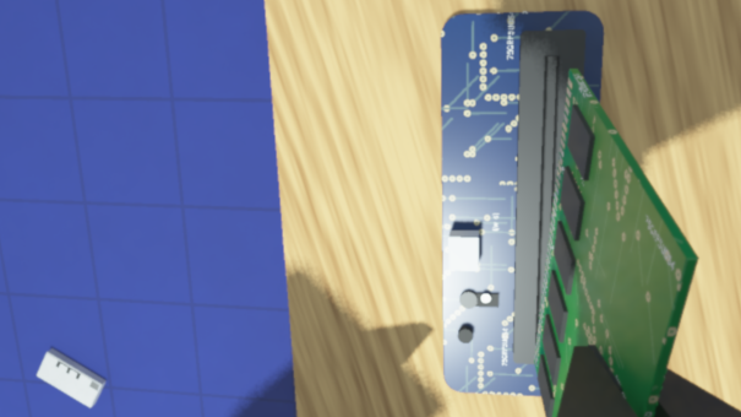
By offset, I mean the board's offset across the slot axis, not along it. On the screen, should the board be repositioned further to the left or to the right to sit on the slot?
It should be repositioned further to the right.
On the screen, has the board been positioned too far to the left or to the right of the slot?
It has been positioned too far to the left.
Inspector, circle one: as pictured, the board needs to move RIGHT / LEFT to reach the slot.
Right
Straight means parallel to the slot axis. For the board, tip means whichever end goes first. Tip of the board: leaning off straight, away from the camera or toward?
Toward
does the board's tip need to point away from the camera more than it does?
yes
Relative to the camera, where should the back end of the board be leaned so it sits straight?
Toward the camera
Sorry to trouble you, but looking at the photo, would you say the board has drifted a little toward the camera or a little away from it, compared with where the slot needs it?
toward
